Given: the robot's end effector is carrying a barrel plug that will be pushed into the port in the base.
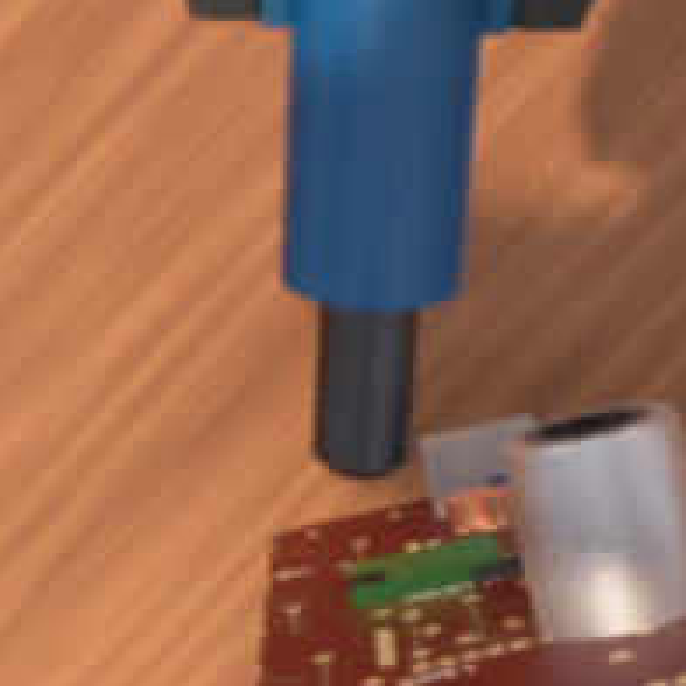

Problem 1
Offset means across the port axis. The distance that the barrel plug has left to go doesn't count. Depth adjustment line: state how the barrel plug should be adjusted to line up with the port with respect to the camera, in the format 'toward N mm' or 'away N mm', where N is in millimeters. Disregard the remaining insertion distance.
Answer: away 12.5 mm

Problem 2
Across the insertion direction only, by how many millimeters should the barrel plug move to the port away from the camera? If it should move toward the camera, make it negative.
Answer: +12.5 mm

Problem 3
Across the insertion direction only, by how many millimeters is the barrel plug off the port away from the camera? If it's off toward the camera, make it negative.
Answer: -12.5 mm

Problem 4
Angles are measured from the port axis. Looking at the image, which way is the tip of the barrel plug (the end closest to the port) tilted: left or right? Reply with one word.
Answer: left

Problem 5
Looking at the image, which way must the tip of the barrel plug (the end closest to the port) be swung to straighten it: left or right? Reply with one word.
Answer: right

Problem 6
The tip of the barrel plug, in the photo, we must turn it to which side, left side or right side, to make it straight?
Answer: right

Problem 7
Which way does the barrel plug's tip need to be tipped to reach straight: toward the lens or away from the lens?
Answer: Toward the lens, by 14°.

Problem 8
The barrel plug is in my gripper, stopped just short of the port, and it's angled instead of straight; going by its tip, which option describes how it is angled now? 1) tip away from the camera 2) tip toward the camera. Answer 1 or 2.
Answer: 1

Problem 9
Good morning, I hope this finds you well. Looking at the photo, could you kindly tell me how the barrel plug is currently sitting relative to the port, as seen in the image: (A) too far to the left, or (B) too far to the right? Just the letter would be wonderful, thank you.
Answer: A

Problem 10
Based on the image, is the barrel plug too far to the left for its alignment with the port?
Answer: Yes
